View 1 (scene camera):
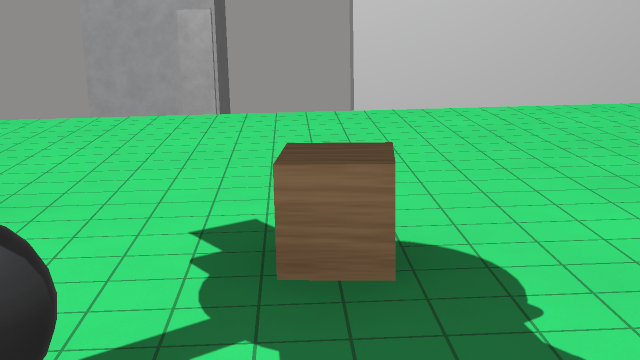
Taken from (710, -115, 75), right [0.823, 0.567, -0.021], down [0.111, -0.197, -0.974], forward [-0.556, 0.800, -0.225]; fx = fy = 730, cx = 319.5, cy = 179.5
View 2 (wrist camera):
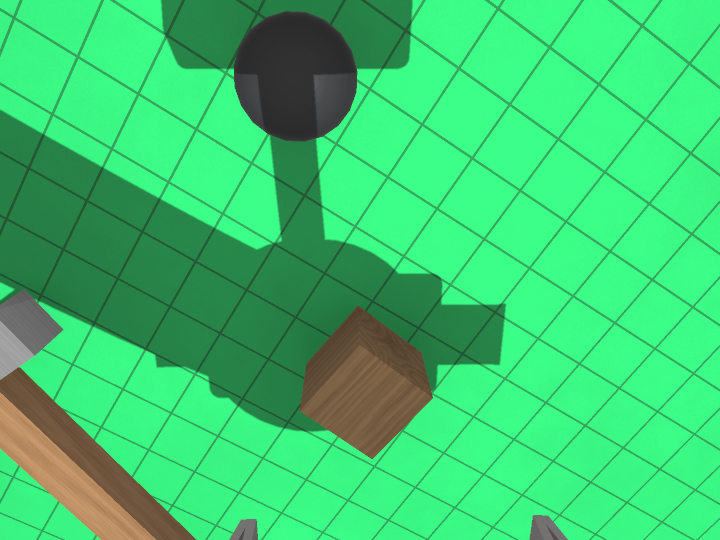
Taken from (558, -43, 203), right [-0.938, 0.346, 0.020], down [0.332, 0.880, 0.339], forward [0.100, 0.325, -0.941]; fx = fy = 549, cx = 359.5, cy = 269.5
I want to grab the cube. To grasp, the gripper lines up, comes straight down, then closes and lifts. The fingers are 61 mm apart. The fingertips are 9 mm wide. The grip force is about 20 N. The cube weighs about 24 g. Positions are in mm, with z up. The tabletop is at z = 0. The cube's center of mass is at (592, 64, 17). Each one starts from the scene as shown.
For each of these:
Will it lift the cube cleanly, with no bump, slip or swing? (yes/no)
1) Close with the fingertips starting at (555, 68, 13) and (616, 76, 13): yes
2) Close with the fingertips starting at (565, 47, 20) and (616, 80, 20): yes
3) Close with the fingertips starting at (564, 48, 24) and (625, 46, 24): no
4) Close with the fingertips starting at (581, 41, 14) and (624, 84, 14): yes
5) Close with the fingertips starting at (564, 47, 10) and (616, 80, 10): yes
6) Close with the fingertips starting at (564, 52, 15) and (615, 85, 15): yes
